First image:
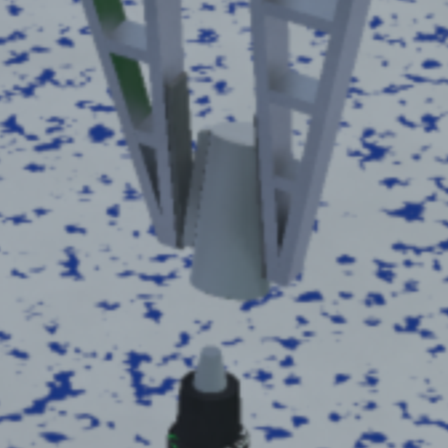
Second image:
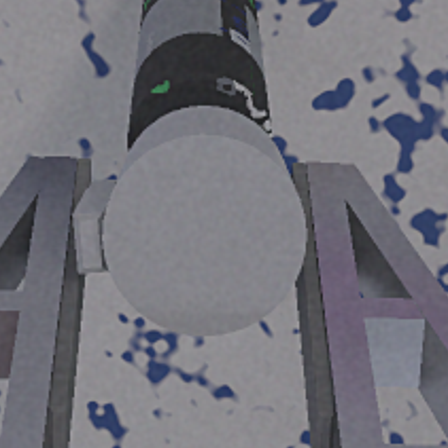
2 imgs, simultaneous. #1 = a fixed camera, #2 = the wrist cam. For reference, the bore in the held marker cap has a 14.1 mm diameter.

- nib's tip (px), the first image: (211, 351)
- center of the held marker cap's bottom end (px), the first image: (229, 286)
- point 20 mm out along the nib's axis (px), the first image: (214, 264)
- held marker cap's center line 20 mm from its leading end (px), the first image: (243, 191)
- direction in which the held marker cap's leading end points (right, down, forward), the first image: [-0.13, 0.96, 0.27]
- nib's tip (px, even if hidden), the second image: (200, 201)
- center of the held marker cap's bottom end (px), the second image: (204, 189)
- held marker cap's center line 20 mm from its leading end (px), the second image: (204, 216)
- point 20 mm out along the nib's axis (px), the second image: (200, 274)
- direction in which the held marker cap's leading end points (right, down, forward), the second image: [0.01, -0.09, 1.00]
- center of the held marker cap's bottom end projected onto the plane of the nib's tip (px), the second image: (203, 149)
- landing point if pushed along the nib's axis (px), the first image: (227, 339)
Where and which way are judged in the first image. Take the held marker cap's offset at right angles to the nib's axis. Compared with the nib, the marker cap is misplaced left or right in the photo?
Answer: Right
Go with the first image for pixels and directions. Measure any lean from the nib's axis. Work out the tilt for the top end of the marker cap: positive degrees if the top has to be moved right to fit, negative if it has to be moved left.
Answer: -6°
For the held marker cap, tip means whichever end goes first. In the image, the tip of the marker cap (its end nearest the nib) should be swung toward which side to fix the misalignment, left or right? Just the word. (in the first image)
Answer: right
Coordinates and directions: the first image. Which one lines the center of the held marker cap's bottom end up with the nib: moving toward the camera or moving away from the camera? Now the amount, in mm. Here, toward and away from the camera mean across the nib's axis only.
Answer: toward, 4.8 mm
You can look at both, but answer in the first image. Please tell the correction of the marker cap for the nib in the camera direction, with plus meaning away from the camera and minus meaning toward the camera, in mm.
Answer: -4.8 mm
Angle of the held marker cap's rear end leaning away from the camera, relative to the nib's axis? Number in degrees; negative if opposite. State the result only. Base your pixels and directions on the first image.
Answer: 11
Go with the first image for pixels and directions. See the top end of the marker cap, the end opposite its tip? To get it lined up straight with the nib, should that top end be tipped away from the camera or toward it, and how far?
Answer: Toward the camera, 11 degrees.
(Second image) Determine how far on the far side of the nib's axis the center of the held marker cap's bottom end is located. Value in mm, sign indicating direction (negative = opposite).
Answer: -5.7
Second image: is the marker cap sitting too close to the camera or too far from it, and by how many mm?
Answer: too close to the camera, 5.7 mm
